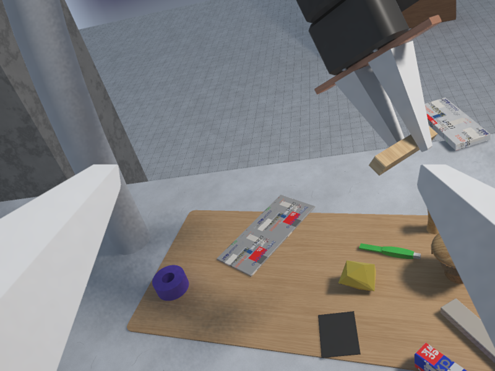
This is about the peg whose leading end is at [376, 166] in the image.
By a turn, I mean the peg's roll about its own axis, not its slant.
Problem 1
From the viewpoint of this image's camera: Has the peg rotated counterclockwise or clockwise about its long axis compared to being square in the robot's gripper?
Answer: counterclockwise
